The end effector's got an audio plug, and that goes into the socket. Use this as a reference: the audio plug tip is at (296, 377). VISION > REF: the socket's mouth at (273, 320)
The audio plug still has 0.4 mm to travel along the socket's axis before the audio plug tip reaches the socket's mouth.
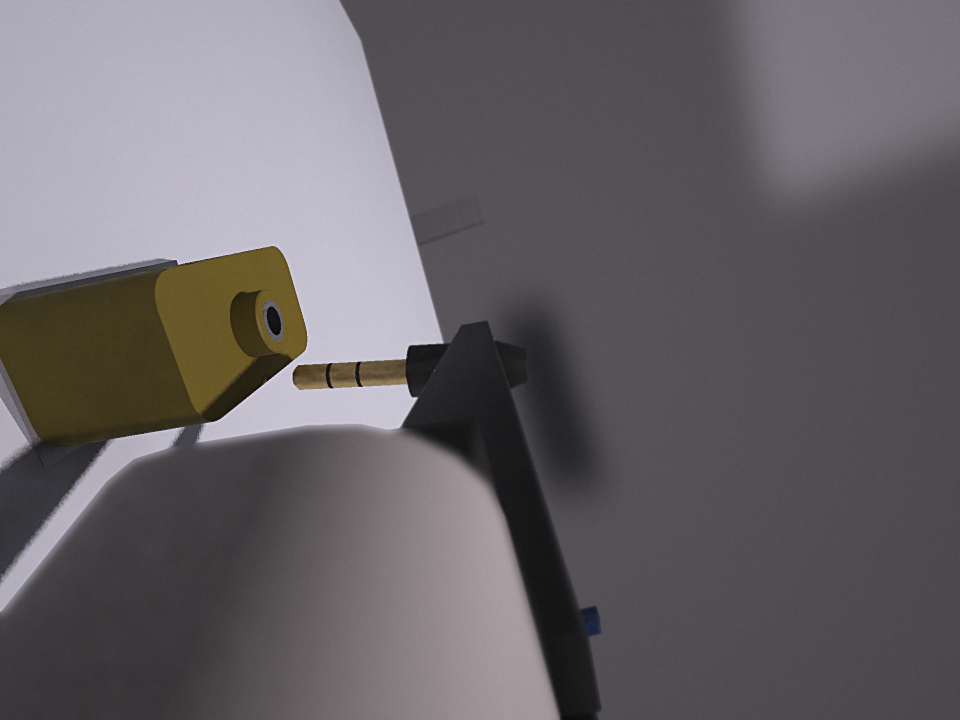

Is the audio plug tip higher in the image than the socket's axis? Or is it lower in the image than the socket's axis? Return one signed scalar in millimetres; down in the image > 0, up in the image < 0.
14.8
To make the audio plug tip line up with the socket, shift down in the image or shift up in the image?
up
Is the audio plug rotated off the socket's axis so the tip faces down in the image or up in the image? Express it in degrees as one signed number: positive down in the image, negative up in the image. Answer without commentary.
-7
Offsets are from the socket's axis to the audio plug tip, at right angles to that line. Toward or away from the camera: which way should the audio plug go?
Toward the camera
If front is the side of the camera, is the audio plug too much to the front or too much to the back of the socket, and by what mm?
Too much to the back, 4.8 mm.
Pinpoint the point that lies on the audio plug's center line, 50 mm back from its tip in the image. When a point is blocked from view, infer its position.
(491, 367)
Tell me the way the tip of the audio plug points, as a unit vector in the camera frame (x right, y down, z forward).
[-0.99, 0.05, 0.09]
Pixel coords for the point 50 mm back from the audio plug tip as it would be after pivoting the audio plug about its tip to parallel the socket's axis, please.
(489, 343)
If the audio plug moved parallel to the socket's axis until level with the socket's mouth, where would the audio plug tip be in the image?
(294, 377)
